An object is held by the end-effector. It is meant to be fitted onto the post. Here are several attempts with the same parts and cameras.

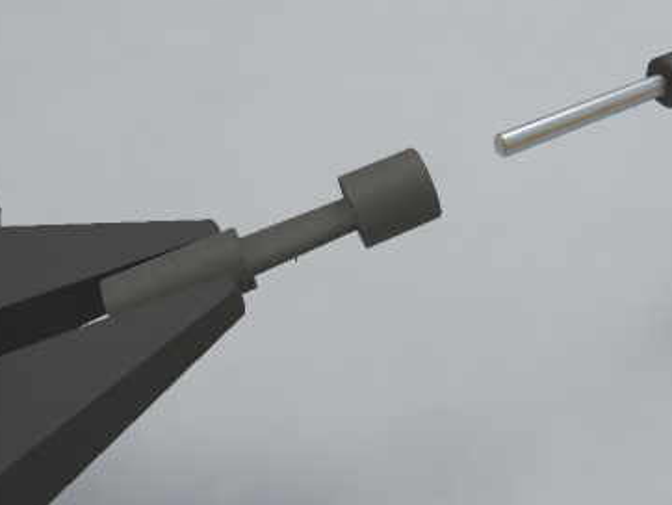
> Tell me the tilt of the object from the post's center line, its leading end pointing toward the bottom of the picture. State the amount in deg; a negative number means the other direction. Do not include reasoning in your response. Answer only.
-1
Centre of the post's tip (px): [498, 147]

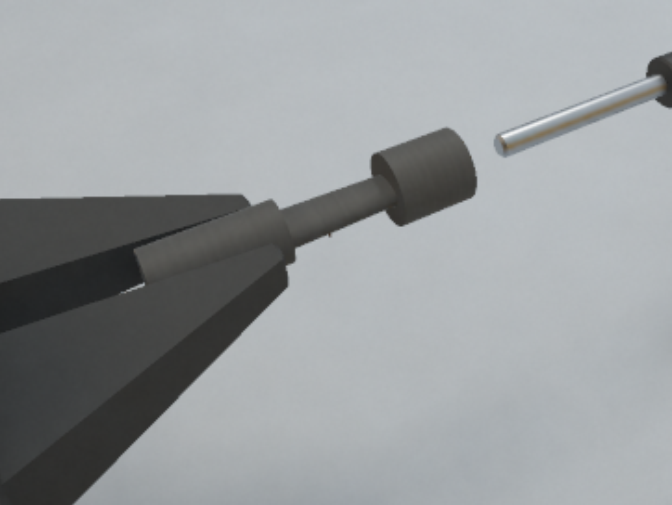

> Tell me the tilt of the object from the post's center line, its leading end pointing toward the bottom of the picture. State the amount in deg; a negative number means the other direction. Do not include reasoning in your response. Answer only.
0
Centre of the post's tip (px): [498, 147]

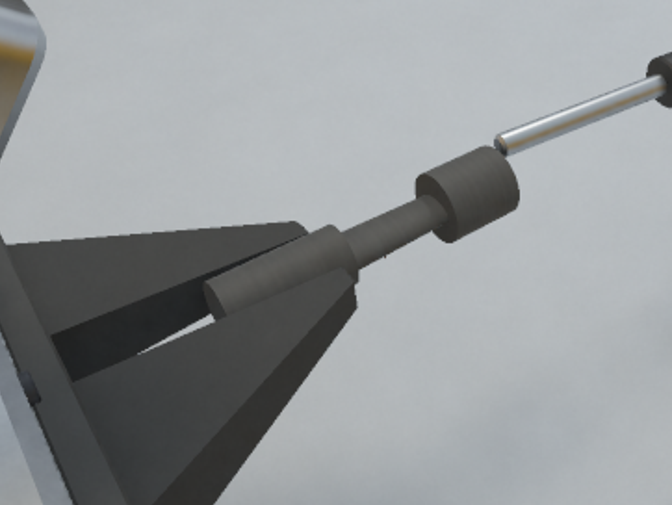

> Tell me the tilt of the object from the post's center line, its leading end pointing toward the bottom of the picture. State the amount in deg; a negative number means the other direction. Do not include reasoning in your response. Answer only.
-3
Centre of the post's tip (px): [498, 147]

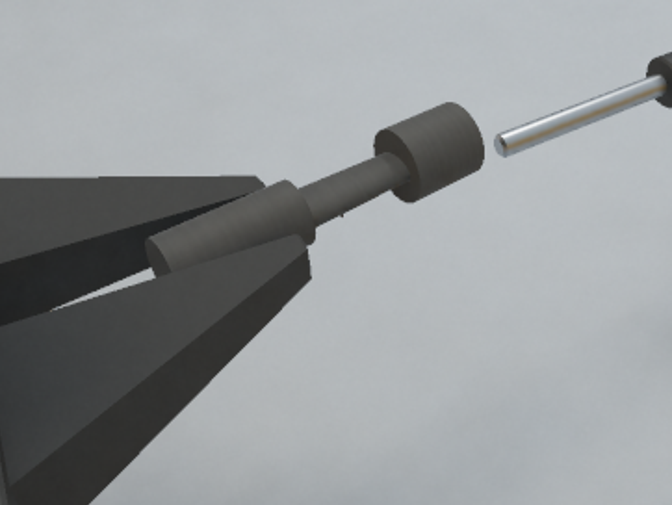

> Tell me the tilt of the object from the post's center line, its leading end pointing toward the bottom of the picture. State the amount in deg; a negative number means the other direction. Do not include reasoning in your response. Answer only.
-4
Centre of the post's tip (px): [498, 147]

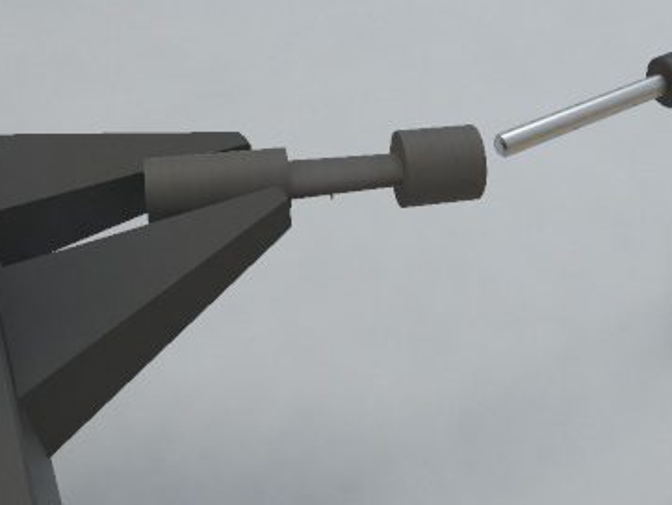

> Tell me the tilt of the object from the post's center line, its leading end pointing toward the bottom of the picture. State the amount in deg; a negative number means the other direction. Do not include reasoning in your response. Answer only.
15
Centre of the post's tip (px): [498, 147]

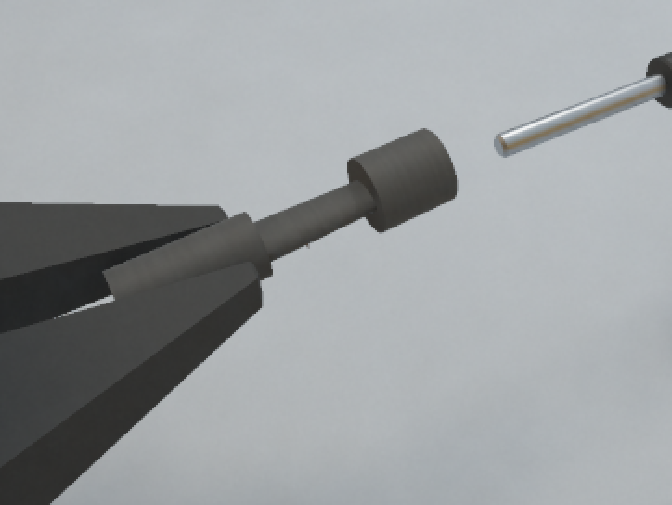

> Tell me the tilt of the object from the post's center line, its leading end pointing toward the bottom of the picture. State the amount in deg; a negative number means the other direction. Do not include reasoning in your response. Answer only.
-3
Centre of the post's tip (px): [498, 147]

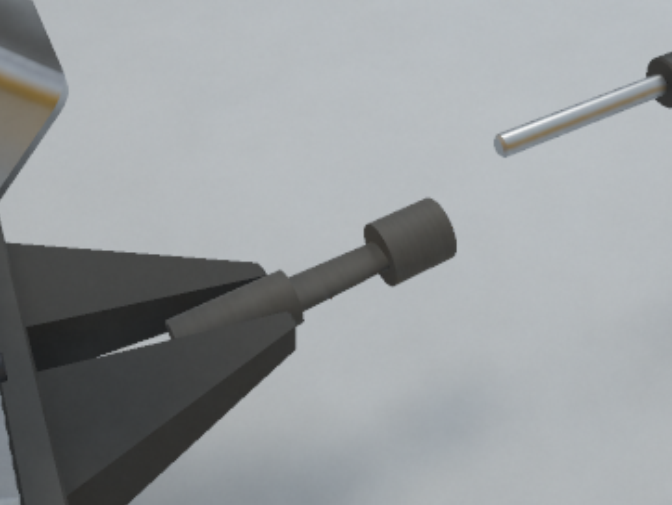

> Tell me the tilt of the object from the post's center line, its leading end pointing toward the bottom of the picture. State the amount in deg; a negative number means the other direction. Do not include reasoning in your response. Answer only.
-2
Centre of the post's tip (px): [498, 147]
